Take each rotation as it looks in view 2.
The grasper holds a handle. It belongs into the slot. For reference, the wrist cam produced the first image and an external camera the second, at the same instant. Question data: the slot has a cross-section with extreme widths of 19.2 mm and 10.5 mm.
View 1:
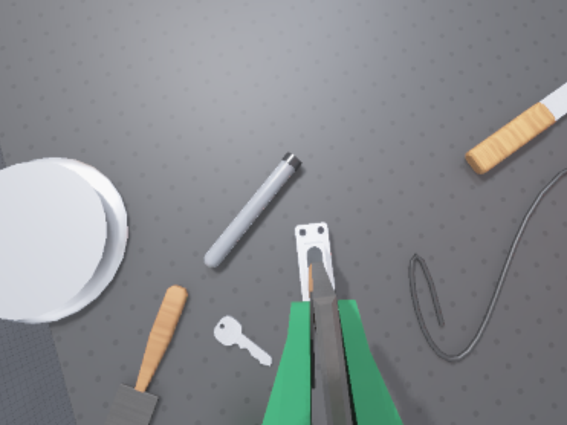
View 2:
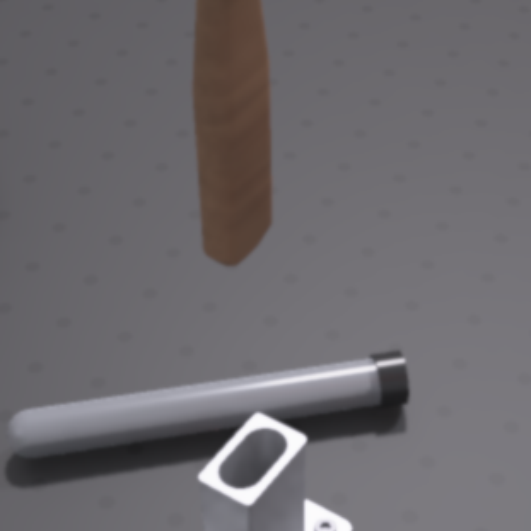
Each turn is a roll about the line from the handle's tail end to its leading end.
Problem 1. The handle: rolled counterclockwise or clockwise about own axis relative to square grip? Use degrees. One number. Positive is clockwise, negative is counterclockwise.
-5
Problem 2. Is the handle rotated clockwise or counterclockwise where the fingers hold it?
Counterclockwise
